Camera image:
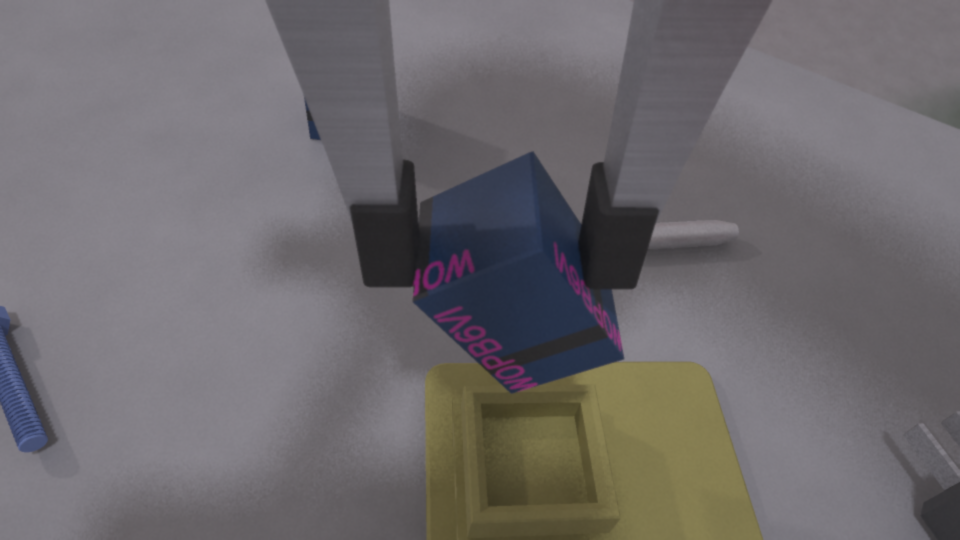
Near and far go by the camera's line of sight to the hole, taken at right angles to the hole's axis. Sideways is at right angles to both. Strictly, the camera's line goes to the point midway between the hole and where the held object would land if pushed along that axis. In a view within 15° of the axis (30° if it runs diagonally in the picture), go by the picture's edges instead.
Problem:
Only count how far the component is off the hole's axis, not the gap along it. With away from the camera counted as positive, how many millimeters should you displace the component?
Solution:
-12 mm
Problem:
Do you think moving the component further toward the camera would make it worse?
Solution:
No
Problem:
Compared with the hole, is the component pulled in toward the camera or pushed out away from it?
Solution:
Pushed out
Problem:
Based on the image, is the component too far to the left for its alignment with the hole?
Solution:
Yes
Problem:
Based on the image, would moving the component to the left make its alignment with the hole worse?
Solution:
Yes
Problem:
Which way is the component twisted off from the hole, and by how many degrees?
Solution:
Clockwise, 3°
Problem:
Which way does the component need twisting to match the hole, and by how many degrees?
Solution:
Counterclockwise, 3°
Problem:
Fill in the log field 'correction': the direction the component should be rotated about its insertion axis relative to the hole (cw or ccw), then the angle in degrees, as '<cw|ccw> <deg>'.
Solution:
ccw 3
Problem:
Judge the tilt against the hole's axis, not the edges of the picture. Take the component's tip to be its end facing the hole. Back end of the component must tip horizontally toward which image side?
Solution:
Right
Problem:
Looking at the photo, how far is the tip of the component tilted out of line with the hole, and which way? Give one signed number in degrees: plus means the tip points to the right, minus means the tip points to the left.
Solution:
34°
